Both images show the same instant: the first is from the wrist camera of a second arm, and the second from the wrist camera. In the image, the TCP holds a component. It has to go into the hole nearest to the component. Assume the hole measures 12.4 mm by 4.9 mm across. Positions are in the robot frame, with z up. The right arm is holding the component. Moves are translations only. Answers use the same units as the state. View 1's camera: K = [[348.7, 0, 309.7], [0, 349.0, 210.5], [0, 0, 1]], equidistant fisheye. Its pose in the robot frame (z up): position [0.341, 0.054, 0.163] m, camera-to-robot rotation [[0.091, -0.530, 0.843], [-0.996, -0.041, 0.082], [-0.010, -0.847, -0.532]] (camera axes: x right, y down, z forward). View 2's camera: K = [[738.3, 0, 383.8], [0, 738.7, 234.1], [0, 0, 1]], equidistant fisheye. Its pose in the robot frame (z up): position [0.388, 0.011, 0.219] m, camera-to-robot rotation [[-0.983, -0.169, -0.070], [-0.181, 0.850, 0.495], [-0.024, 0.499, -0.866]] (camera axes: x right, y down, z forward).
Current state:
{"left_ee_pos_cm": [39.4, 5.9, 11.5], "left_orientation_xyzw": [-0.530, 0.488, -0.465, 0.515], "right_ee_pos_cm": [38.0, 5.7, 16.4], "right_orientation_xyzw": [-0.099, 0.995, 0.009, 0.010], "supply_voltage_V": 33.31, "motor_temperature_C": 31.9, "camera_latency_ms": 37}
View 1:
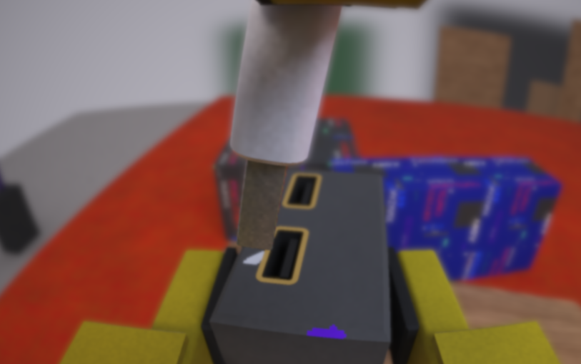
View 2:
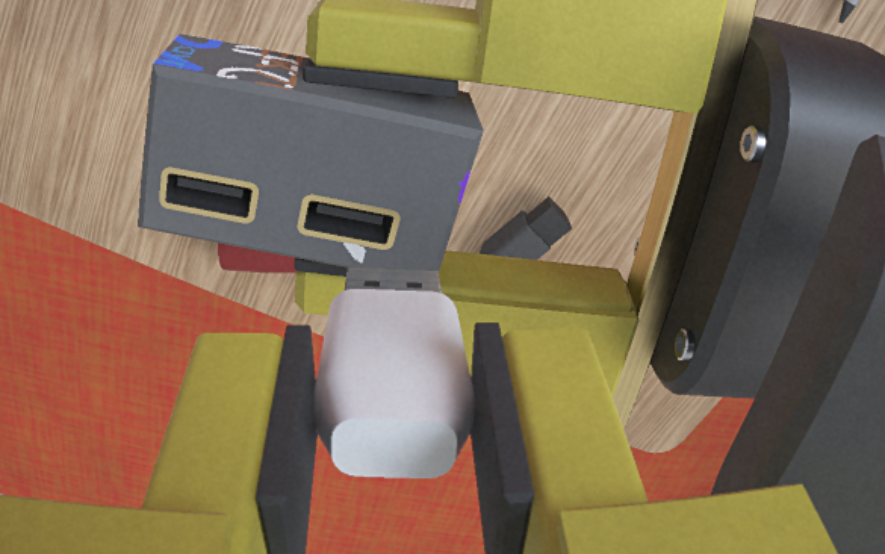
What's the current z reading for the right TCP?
16.4
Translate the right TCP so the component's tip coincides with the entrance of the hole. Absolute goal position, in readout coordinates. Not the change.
[38.7, 5.5, 15.3]
